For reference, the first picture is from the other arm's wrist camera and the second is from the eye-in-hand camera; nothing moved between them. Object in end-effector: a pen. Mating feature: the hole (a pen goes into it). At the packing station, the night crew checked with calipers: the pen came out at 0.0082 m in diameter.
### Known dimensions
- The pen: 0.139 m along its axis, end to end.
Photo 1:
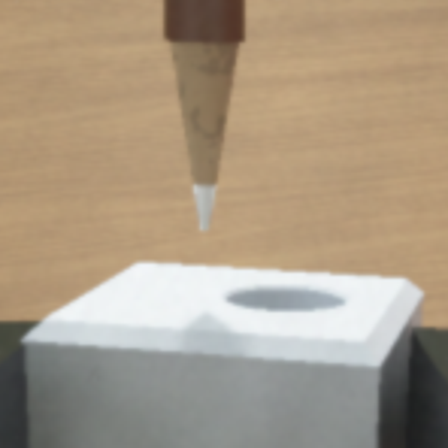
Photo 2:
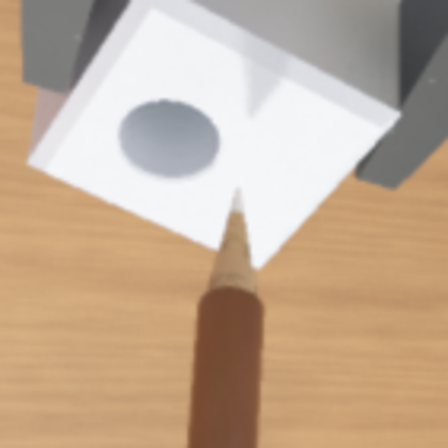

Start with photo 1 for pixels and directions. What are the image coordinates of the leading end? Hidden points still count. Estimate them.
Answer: (204, 230)
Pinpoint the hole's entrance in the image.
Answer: (286, 297)
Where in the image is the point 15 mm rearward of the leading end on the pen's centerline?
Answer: (204, 84)
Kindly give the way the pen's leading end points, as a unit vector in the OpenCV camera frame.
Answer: [-0.02, 0.95, 0.30]
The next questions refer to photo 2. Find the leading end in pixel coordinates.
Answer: (238, 188)
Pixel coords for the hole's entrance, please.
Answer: (169, 142)
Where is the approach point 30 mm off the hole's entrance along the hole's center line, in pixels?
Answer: (152, 327)
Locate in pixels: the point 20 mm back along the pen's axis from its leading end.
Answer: (230, 313)
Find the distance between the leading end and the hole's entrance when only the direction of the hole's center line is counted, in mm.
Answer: 7.8
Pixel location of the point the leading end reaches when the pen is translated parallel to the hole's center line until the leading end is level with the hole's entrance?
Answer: (241, 142)
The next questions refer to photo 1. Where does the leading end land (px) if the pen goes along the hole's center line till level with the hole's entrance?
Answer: (204, 302)
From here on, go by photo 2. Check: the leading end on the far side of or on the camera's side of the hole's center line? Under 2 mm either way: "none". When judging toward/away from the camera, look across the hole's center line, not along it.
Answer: none
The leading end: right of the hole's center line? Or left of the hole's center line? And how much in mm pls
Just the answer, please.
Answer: 9.3 mm right
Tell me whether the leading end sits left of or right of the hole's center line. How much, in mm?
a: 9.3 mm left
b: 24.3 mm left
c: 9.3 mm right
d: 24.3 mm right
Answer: c
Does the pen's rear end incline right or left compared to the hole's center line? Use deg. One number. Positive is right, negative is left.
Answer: 0
